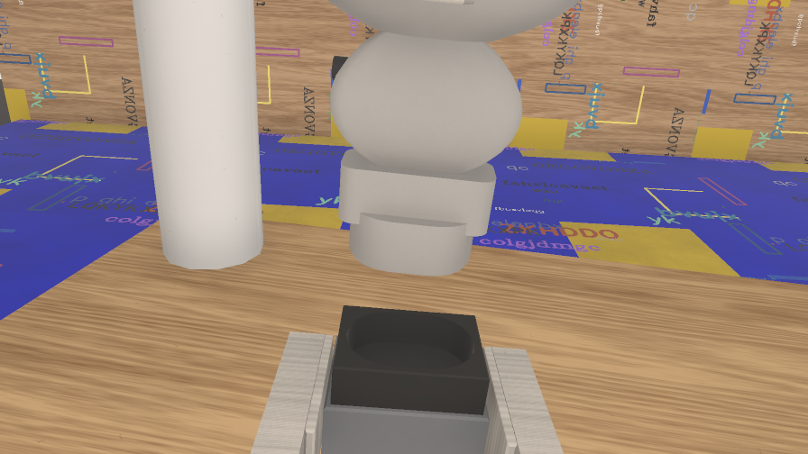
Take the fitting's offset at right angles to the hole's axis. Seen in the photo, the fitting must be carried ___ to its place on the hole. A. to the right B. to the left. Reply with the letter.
A

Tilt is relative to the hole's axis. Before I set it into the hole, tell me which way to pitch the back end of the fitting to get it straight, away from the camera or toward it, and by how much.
Away from the camera by 3°

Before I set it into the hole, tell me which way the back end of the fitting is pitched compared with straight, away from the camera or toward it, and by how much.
Toward the camera by 3°

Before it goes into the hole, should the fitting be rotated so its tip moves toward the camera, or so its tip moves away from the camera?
It should be rotated so its tip moves toward the camera.

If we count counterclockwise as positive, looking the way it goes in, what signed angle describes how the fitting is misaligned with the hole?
-3°

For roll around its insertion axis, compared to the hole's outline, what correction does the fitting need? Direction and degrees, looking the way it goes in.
Counterclockwise 3°

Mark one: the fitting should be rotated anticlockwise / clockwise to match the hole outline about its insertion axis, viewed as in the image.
anticlockwise

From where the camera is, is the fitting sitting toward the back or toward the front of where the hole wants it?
back
